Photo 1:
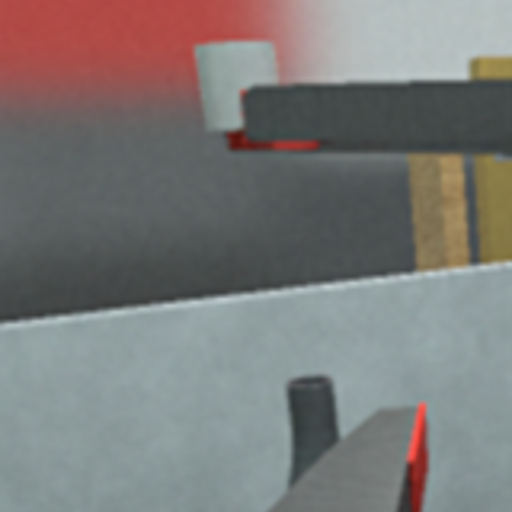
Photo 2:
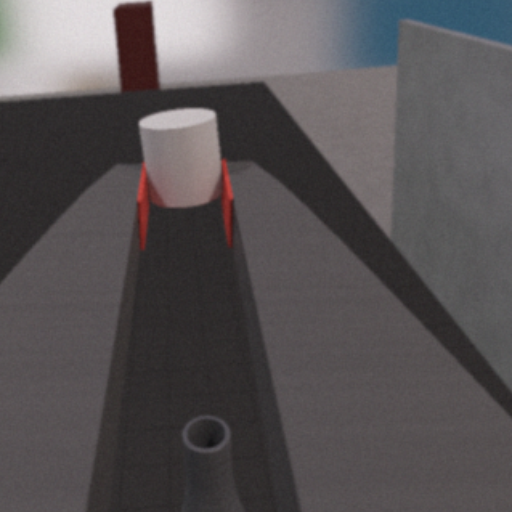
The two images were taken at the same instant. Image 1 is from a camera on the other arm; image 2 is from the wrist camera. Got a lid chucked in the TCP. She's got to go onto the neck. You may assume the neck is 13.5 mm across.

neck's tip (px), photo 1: (309, 380)
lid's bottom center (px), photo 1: (246, 129)
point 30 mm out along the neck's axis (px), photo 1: (297, 275)
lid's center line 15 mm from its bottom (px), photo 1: (237, 68)
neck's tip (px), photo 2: (206, 433)
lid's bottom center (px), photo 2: (186, 193)
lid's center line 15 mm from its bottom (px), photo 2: (179, 139)
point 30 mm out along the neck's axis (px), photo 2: (199, 342)
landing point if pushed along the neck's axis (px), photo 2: (202, 409)
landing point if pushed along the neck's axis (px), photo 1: (277, 386)
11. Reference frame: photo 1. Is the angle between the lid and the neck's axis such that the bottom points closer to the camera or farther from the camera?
farther
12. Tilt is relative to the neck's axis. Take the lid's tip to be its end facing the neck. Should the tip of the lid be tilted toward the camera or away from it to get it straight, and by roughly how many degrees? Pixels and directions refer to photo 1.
Toward the camera, 3.2°
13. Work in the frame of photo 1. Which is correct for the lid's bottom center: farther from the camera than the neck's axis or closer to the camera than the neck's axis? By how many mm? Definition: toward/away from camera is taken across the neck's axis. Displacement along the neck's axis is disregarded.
3 mm closer
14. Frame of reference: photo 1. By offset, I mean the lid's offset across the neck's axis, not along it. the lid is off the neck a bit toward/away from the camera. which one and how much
toward, 3 mm
